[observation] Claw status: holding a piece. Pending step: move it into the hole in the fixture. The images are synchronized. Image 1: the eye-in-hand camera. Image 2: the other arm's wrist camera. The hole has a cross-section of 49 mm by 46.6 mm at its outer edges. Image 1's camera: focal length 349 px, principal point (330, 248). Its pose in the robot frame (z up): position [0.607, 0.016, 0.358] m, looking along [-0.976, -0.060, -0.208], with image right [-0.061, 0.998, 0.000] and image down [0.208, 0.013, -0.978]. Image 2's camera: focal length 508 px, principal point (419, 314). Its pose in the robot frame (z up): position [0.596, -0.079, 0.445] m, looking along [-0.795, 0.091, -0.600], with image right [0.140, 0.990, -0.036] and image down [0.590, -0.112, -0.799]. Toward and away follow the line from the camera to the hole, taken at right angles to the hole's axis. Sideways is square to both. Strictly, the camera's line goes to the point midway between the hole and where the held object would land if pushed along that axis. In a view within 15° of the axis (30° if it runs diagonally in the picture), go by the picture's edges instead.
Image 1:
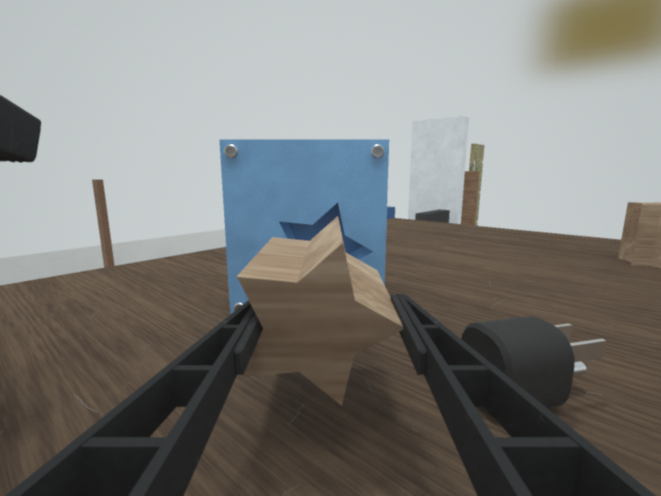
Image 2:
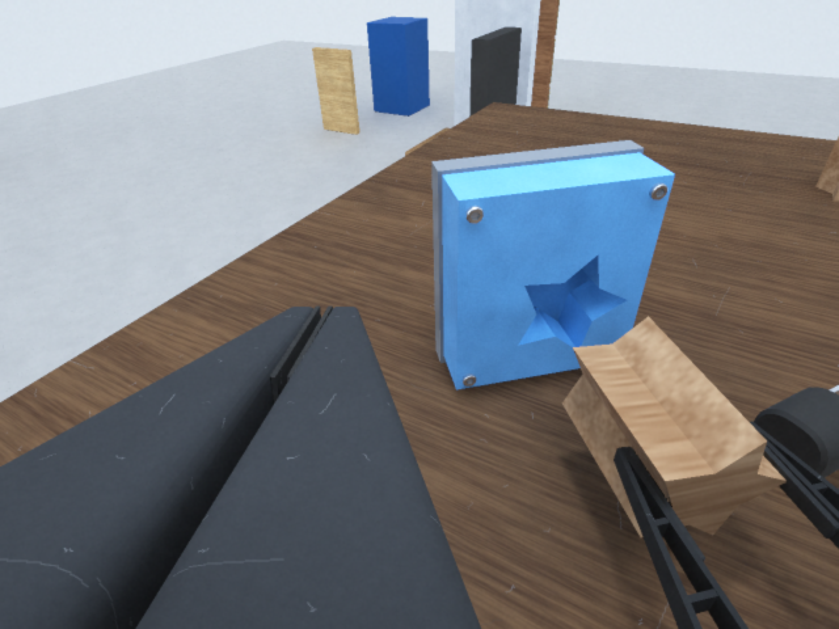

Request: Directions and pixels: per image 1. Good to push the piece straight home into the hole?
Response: Yes. It's lined up and straight, so push it straight in.
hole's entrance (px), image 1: (321, 251)
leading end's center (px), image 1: (319, 270)
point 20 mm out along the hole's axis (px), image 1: (320, 261)
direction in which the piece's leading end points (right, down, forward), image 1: [0.00, -0.21, 0.98]
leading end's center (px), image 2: (615, 368)
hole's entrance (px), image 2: (569, 309)
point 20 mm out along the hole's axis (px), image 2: (592, 339)
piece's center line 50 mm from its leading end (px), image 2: (708, 489)
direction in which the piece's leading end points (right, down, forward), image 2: [-0.20, -0.58, 0.79]
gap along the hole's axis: 36.9 mm
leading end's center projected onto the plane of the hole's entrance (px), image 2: (570, 307)
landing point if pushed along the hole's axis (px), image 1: (322, 250)
